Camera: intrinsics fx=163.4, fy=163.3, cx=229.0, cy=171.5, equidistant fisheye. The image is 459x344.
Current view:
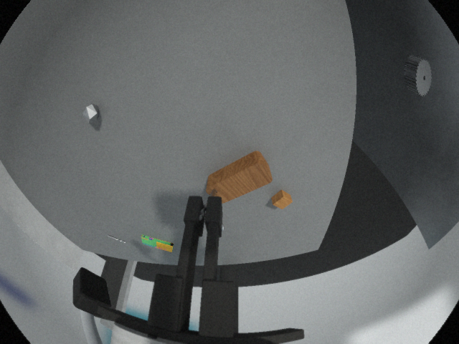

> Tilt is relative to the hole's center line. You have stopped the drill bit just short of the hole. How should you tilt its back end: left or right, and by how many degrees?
Right, 8°
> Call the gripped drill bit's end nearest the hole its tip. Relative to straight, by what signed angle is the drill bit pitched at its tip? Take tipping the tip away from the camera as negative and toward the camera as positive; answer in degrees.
-25°
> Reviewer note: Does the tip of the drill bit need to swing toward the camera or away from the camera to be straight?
The tip needs to swing 25° toward the camera.
